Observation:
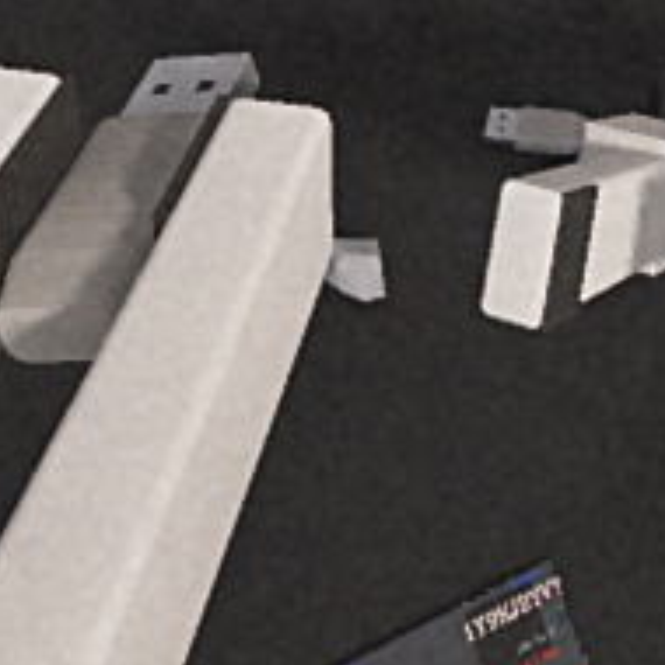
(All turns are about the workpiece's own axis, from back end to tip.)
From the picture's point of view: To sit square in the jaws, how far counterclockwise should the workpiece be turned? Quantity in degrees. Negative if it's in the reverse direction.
-13
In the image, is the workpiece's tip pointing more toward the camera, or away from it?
Away
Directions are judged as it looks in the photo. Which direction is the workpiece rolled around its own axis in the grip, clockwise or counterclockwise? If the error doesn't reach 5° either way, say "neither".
Counterclockwise
